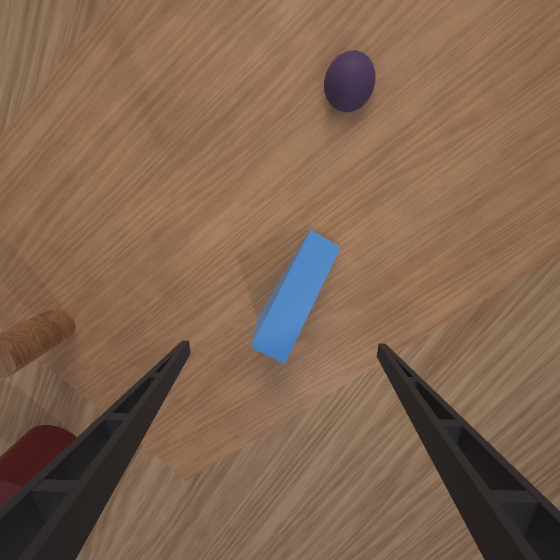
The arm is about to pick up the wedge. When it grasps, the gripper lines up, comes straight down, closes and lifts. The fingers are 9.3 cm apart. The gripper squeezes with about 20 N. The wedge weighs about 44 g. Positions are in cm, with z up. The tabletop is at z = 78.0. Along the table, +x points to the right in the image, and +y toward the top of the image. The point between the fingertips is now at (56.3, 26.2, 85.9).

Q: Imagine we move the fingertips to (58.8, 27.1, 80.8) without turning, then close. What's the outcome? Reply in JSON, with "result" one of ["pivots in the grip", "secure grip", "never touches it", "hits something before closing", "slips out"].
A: {"result": "never touches it"}

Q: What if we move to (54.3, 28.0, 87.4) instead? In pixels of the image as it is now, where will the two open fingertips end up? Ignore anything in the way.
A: (125, 329) and (345, 332)

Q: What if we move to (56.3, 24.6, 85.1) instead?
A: (198, 365) and (368, 367)
